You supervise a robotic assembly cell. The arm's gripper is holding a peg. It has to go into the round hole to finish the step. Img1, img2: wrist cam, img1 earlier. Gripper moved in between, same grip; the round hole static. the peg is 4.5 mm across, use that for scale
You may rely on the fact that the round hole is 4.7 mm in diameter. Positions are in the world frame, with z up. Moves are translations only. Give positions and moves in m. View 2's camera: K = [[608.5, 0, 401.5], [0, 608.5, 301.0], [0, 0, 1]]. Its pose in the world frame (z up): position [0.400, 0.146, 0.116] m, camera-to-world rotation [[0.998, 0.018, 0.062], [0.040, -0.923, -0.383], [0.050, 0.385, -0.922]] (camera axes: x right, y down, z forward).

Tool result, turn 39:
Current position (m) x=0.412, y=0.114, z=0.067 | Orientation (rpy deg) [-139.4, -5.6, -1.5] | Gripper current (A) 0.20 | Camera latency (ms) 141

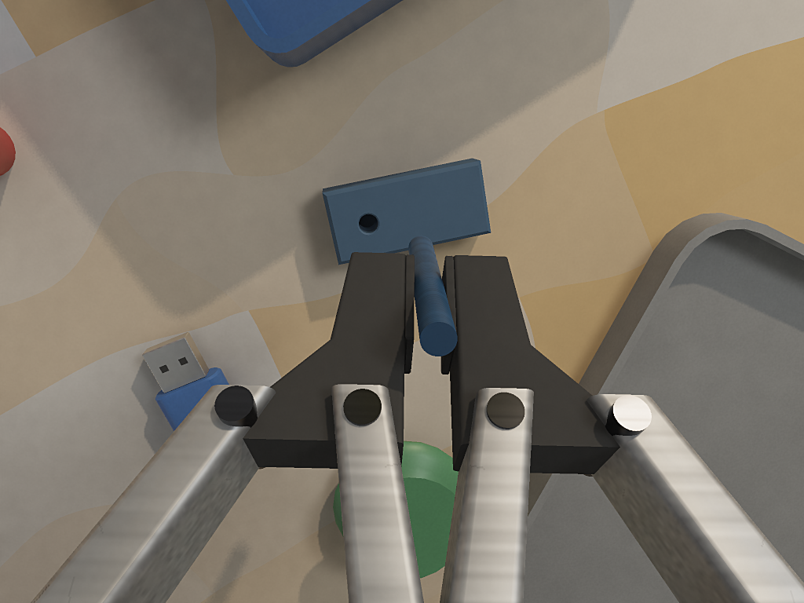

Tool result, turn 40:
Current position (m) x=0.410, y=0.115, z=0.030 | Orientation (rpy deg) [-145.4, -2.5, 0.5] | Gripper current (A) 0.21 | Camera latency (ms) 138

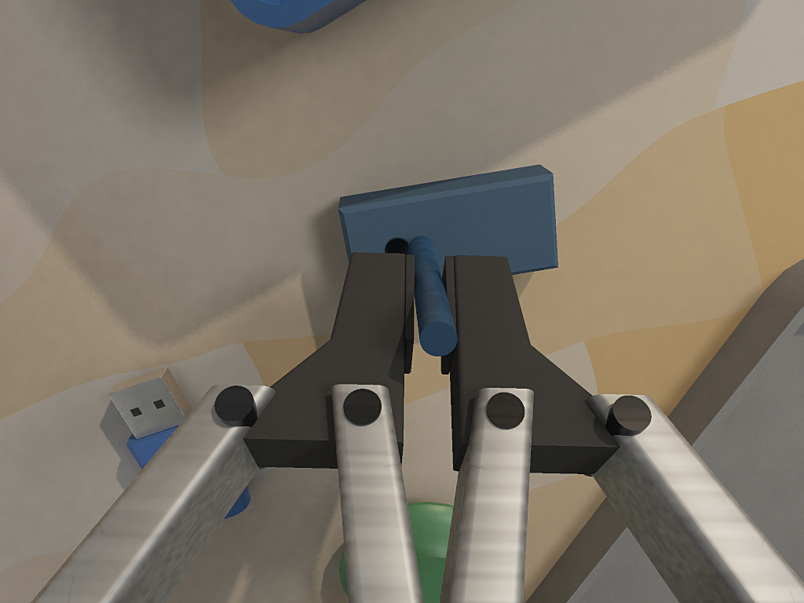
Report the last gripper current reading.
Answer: 0.21 A
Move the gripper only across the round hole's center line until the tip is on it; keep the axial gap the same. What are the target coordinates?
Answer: x=0.406, y=0.114, z=0.030
